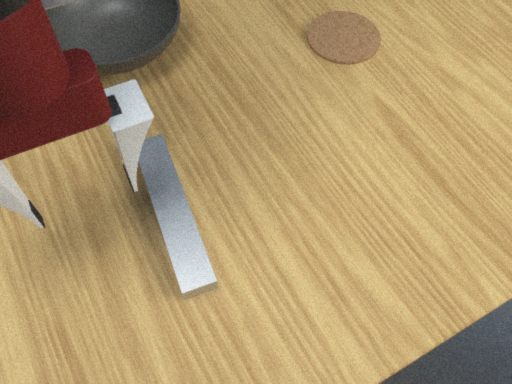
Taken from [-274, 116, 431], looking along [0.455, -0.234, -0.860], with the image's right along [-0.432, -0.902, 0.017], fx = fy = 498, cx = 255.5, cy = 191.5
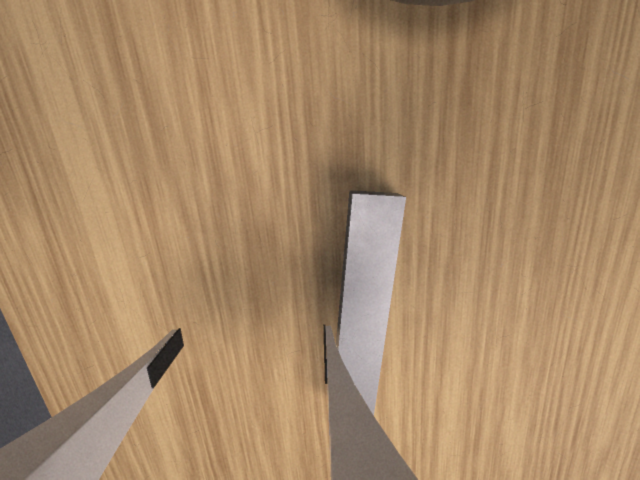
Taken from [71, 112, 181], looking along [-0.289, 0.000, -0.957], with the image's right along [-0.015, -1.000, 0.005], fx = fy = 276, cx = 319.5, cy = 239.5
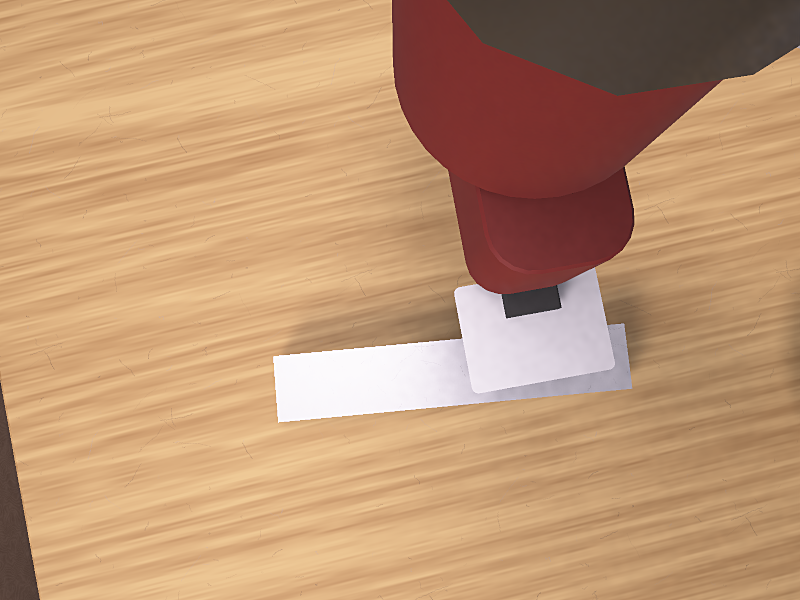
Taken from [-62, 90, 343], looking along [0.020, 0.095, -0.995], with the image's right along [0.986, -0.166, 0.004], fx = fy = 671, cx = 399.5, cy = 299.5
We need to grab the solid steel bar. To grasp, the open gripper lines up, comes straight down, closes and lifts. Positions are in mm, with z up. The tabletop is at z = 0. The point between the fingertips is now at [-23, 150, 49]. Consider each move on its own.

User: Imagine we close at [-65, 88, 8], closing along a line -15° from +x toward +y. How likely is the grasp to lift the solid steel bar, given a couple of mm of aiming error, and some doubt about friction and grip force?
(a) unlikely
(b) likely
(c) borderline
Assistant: a

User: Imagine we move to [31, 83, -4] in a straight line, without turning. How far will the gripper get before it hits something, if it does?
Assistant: About 59 mm

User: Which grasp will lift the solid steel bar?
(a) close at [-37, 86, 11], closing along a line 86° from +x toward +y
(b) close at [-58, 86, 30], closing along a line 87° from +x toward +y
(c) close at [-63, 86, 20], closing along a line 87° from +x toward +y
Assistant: (a)
